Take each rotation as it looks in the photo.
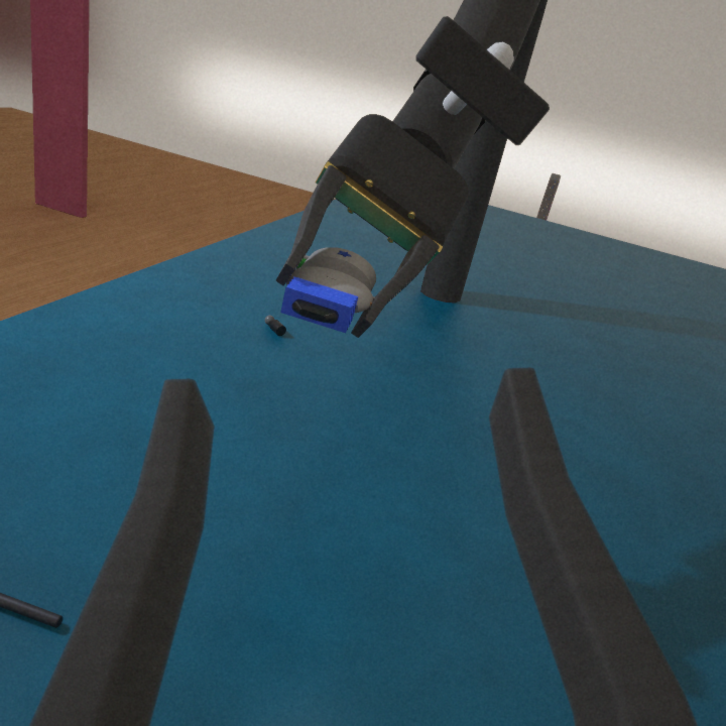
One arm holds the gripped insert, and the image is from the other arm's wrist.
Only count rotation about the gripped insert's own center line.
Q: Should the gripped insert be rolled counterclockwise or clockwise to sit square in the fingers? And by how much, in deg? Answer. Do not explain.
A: clockwise, 20°
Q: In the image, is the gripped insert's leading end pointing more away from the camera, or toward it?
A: toward
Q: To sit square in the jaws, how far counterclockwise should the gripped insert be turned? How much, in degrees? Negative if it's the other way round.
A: -20
